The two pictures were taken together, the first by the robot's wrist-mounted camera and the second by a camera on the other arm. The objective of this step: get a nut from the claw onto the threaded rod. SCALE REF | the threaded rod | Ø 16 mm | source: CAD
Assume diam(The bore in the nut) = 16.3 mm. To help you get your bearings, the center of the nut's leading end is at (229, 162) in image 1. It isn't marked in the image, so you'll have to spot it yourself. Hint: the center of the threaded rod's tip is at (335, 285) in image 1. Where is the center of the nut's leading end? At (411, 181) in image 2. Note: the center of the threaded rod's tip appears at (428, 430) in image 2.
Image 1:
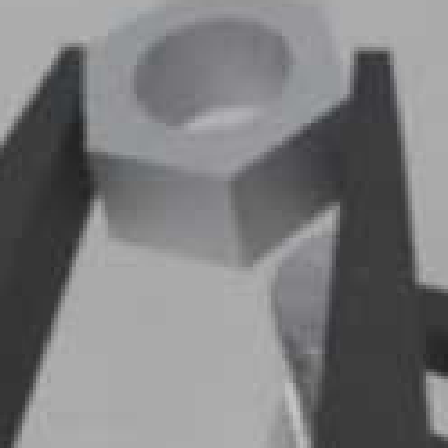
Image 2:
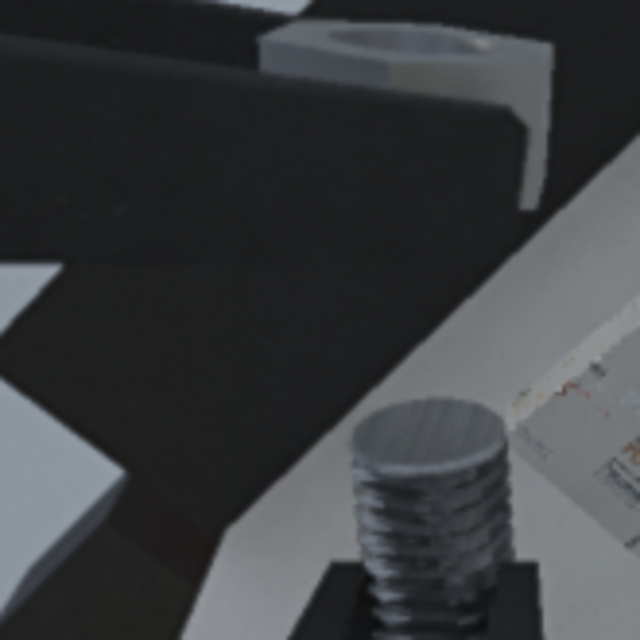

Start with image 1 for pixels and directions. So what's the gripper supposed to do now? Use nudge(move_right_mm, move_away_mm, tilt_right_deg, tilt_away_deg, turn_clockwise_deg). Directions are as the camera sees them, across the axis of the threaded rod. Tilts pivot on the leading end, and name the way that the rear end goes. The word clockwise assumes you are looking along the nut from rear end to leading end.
nudge(10.0, -3.6, 1, -7, 0)

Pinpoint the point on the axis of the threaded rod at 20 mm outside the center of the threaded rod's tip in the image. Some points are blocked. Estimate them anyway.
(327, 186)

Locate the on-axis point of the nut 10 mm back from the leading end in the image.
(217, 95)

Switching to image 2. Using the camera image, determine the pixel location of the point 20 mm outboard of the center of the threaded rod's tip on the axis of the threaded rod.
(412, 237)

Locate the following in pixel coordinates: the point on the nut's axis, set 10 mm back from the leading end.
(414, 79)

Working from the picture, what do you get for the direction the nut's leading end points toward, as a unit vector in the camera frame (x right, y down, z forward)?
[-0.09, 0.94, 0.33]

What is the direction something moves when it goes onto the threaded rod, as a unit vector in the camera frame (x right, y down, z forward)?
[0.00, 0.91, 0.41]

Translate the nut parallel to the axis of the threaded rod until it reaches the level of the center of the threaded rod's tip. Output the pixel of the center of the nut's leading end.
(427, 384)

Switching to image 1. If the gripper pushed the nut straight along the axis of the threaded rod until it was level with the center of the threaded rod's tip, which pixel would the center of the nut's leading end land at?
(248, 273)
